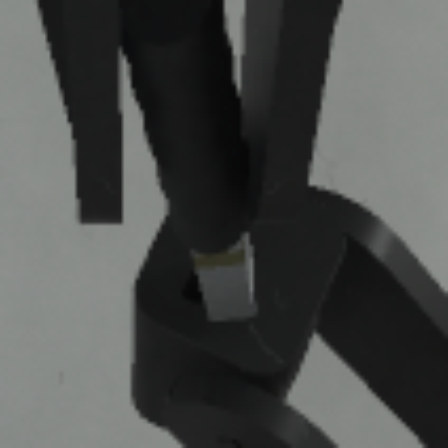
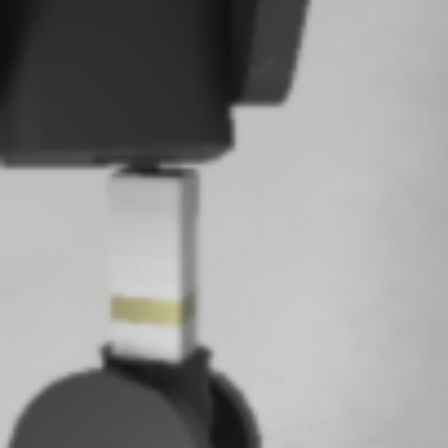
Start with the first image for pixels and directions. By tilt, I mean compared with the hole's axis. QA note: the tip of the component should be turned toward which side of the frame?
Left
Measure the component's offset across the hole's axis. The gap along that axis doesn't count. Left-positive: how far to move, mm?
1.8 mm
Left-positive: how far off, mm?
-1.8 mm
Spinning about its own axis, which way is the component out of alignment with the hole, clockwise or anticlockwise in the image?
It's out anticlockwise.
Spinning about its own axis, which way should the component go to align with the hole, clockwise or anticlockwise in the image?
It should go clockwise.
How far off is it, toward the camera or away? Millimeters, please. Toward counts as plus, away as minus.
+2.0 mm
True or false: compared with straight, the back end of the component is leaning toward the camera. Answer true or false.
false
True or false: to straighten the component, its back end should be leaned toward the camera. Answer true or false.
true
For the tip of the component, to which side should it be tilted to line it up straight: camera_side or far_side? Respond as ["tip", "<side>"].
["tip", "far_side"]
